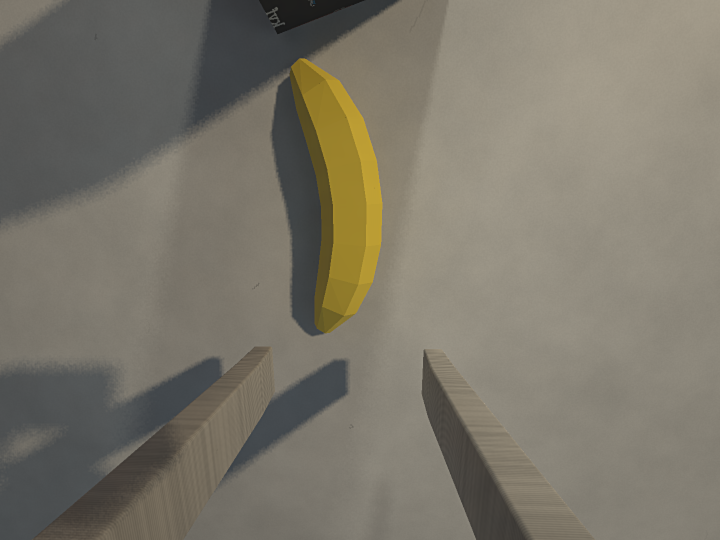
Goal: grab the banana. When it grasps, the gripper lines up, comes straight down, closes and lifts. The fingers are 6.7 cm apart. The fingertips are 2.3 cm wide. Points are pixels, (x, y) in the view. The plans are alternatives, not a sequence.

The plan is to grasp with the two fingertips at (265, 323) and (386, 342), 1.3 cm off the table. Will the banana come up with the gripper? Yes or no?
No

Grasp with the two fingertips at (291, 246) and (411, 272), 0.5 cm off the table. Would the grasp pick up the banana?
Yes.
